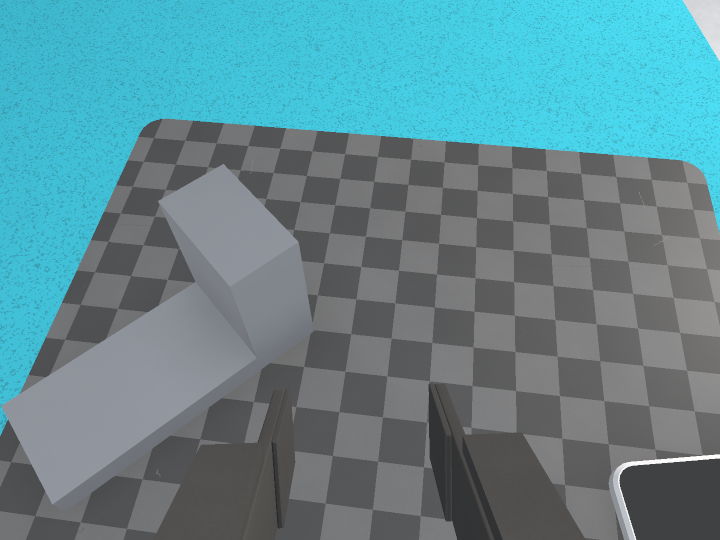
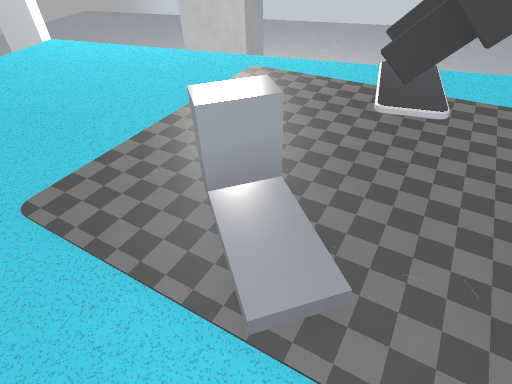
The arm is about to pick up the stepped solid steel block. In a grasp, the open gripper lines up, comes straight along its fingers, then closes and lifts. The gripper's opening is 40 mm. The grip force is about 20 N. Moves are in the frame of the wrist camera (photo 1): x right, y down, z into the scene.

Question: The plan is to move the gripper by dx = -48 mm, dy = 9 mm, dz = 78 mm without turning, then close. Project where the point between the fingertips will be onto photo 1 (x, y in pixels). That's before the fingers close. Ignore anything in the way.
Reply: (246, 396)

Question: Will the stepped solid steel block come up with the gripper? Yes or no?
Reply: No

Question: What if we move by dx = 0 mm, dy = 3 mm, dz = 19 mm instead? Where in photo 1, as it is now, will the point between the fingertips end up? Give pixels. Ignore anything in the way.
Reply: (361, 416)

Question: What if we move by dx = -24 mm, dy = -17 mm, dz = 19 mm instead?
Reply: (286, 357)

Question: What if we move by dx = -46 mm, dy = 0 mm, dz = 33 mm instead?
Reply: (229, 398)

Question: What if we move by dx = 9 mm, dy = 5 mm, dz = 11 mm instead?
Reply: (389, 431)

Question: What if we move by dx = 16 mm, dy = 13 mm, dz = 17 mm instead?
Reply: (410, 449)

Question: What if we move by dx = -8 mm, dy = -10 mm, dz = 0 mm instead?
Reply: (334, 388)

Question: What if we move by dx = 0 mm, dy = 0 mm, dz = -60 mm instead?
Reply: (361, 503)

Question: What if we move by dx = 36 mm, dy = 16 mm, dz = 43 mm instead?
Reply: (458, 436)
